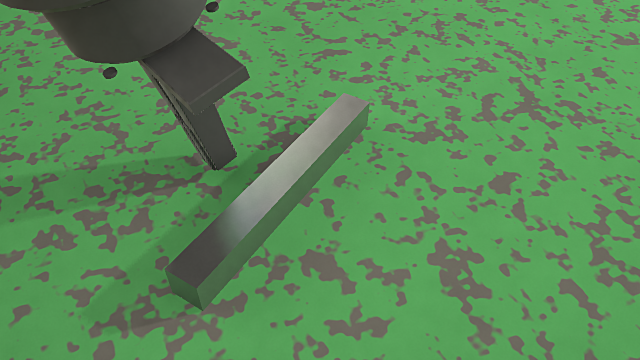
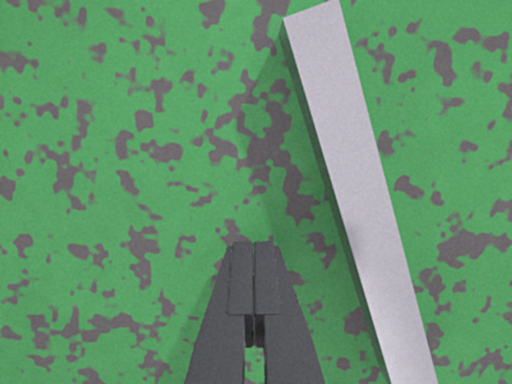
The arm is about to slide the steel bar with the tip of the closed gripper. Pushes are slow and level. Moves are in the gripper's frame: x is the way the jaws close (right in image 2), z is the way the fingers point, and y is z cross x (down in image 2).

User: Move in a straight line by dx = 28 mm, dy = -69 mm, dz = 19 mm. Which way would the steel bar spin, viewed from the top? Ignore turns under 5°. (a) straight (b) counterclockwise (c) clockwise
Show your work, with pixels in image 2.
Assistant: The push goes from [253, 256] to [338, 53].
In image 2, it goes mostly up.
The center of mass is at [363, 223].
The push's line passes left of the center of mass.
Pushing up, left of the center of mass, turns it clockwise.
Answer: c
